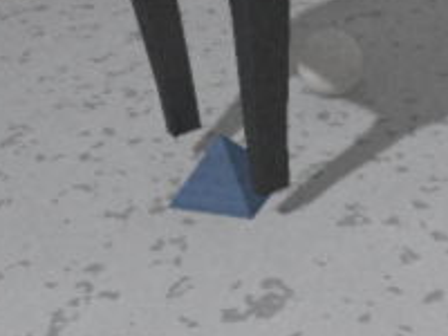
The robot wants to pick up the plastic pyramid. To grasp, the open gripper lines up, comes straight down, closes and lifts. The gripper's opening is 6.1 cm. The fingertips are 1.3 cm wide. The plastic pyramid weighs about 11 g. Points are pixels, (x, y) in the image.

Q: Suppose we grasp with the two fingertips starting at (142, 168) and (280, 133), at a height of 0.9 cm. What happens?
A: It slips out of the fingers as they lift.
